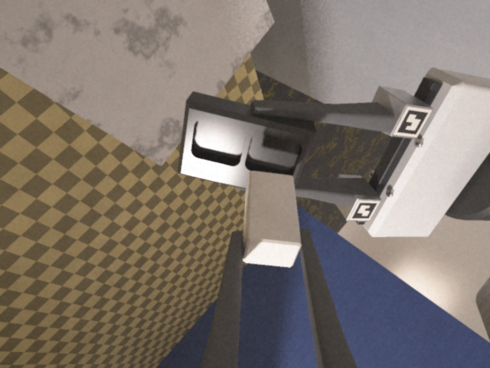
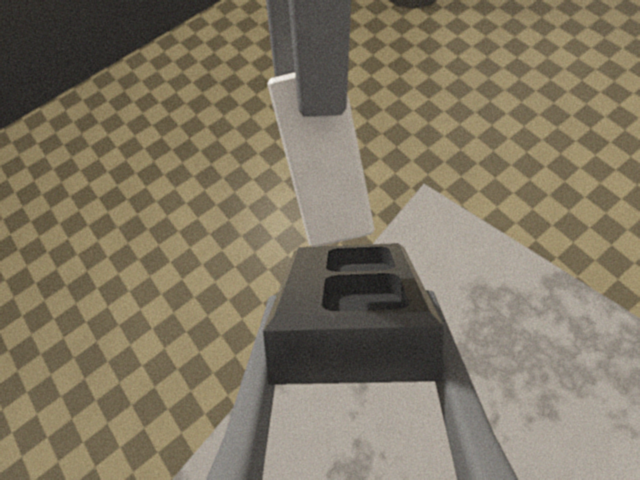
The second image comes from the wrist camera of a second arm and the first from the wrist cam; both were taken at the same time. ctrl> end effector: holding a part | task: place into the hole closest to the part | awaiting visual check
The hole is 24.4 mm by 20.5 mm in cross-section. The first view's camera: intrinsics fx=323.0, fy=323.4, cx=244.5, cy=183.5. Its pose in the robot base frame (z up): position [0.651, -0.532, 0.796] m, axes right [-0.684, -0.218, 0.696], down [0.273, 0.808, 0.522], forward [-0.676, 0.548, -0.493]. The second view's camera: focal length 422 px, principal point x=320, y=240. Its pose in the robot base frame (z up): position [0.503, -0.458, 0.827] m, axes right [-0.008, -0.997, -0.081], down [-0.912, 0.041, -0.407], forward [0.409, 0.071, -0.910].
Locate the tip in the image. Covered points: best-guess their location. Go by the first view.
x=268, y=184

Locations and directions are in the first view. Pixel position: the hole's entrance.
x=272, y=157

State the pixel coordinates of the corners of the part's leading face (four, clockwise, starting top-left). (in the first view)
x=251, y=170, x=291, y=175, x=284, y=197, x=246, y=193

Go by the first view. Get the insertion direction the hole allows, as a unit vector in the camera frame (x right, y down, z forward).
[0.09, -0.54, 0.84]

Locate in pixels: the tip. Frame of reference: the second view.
x=339, y=228

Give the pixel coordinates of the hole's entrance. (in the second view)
x=363, y=290

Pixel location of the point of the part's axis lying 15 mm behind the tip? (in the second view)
x=326, y=169

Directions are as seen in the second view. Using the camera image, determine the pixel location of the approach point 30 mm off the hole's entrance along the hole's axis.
x=359, y=170

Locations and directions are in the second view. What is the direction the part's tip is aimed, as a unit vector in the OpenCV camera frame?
[0.23, 0.91, 0.34]

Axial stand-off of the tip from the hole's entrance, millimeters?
16 mm

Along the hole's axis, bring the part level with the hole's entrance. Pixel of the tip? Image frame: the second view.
x=342, y=290

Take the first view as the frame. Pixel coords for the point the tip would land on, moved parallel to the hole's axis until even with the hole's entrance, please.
x=269, y=166

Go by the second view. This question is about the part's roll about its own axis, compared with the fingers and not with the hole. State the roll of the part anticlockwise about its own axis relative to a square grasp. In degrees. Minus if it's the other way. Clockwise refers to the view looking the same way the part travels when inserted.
-13

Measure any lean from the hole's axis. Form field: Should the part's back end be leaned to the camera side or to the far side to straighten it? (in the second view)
The back end should be leaned 6° to the far side.

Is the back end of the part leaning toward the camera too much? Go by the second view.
Yes

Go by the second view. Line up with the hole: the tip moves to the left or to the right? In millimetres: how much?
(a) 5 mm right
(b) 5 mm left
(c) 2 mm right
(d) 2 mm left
a

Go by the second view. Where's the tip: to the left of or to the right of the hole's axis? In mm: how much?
5 mm left

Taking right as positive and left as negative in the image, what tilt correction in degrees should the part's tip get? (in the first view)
3°
